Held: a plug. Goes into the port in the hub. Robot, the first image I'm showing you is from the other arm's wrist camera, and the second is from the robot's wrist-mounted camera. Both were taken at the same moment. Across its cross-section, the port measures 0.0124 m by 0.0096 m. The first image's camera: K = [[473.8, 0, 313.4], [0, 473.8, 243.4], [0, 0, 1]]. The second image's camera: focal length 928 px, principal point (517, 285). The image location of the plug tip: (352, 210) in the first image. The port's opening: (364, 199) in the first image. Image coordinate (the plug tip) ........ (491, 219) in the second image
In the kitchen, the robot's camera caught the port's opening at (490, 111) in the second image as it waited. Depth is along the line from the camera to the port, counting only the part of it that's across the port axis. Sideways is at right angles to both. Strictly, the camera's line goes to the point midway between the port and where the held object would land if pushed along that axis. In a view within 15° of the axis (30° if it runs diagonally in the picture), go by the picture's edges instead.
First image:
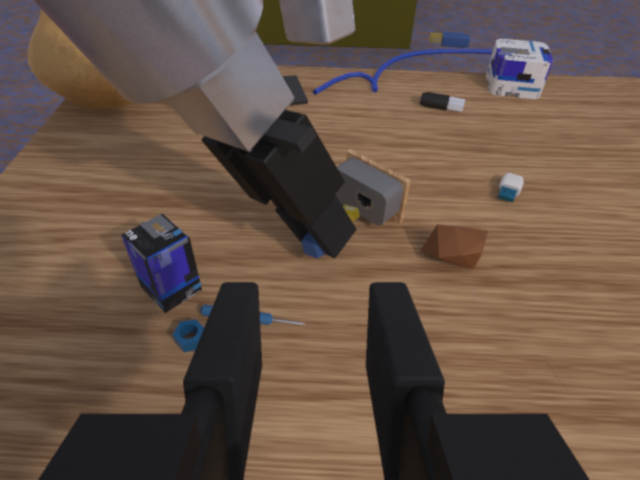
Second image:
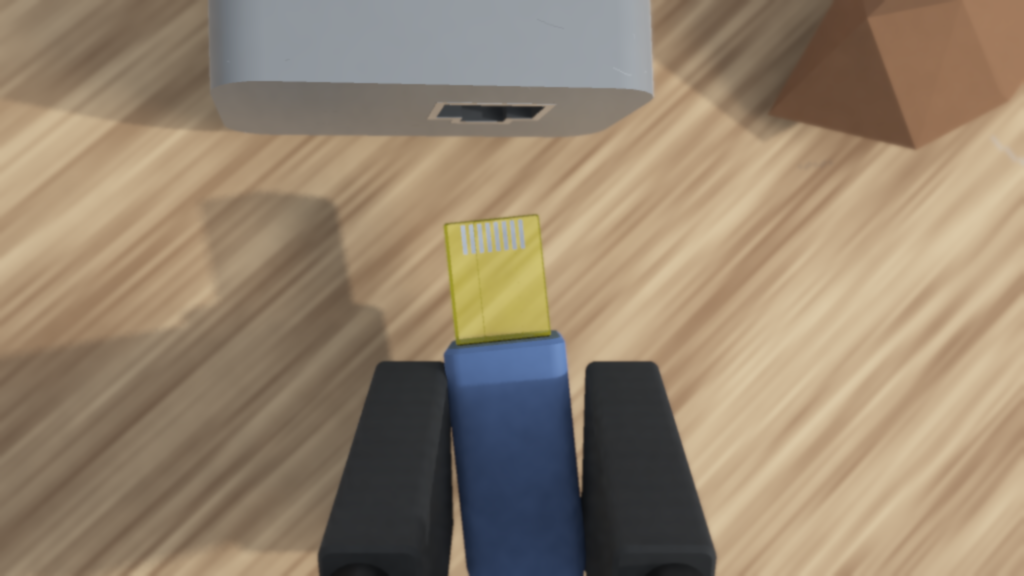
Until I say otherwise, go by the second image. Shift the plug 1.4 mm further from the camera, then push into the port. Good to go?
Not yet. That move goes the wrong way. Tilt the plug's rear end 4.1 degrees to the left and 3.7 degrees nearer to the camera, pivoting on its tip. Turn it 12.7 degrees clockwise, as seen from its rear end. Move the plug 1.4 mm nearer to the camera. Then push it straight in.
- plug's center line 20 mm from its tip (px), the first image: (335, 226)
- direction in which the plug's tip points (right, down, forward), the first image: [0.62, -0.58, 0.53]
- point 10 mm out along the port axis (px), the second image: (492, 192)
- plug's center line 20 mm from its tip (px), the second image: (508, 378)
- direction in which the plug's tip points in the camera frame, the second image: [-0.10, -0.99, -0.04]
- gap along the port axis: 13.1 mm
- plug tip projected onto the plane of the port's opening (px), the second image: (488, 114)
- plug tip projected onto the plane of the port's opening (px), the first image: (364, 201)
